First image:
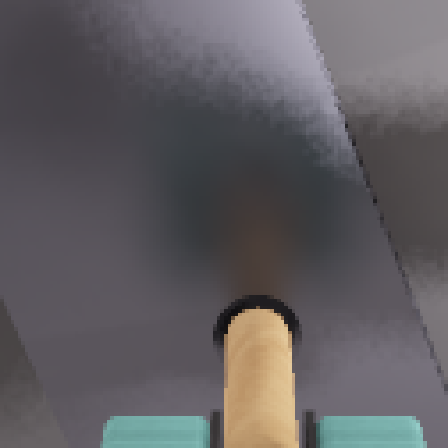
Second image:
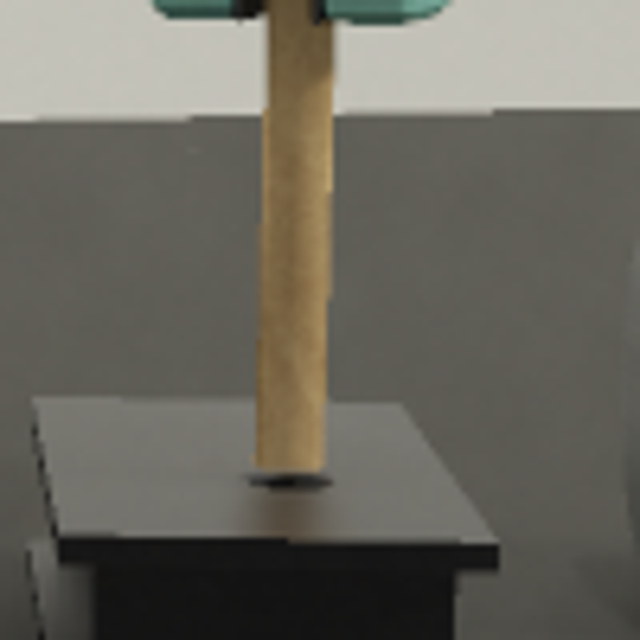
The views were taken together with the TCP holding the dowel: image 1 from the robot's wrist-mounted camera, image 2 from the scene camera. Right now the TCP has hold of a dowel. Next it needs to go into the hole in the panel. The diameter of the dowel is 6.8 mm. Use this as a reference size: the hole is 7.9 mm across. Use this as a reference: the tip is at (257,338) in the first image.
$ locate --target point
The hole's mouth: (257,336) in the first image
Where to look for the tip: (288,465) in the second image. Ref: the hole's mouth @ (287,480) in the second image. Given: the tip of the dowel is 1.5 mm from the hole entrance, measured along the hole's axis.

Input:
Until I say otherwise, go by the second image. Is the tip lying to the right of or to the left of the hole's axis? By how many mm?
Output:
0 mm

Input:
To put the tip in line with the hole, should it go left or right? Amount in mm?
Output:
0 mm

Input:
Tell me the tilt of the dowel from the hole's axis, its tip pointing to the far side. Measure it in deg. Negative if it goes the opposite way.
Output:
0.0
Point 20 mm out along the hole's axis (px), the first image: (259,400)
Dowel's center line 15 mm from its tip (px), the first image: (259,386)
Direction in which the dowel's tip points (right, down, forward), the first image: [0.00, -0.32, 0.95]
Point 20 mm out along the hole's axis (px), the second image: (292,283)
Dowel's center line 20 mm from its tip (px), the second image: (294,267)
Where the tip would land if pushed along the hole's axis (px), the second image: (288,480)
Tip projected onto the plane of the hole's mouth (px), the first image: (257,334)
